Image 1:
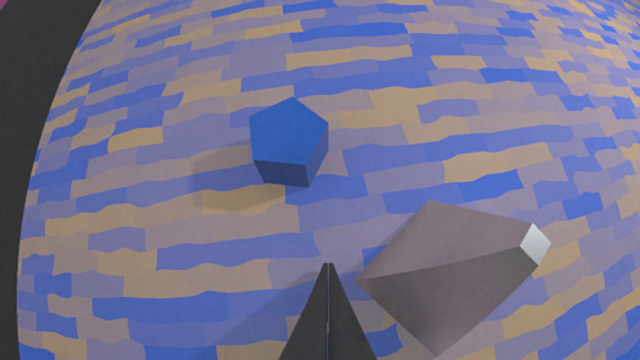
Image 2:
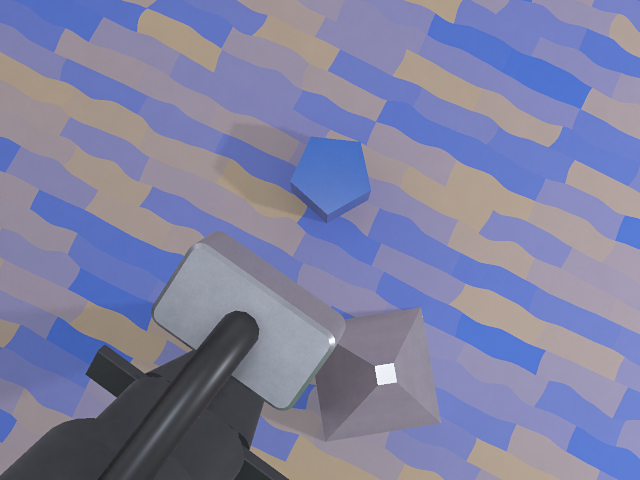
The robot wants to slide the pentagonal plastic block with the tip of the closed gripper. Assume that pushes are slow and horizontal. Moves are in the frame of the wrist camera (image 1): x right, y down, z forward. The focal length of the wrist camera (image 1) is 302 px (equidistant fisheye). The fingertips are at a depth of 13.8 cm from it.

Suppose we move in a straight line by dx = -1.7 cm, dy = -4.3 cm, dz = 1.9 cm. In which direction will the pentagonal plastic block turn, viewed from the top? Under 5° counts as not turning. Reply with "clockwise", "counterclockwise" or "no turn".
no turn
